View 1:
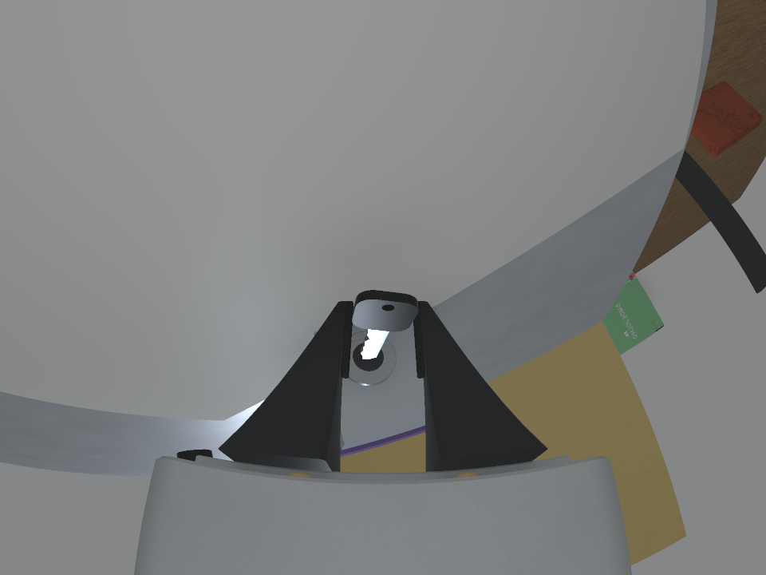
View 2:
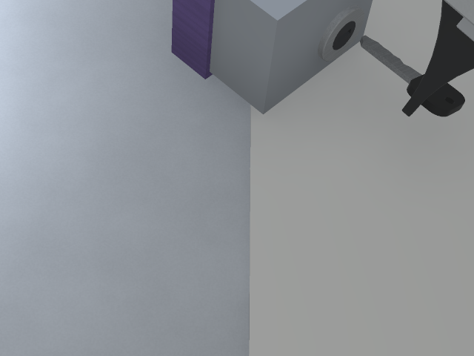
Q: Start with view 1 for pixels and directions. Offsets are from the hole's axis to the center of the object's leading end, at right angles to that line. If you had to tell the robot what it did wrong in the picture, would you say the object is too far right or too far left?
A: I'd say it's too far left.
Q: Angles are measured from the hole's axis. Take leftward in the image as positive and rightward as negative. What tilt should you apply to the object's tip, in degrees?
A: -2°
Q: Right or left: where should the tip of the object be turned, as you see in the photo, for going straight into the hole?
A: right
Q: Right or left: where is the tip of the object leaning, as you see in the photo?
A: left
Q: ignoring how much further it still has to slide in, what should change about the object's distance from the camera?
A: make it farther
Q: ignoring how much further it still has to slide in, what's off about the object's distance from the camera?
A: it's too close
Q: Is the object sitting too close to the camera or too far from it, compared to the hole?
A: Too close
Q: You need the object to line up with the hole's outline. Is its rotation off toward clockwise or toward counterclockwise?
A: It's off toward clockwise.
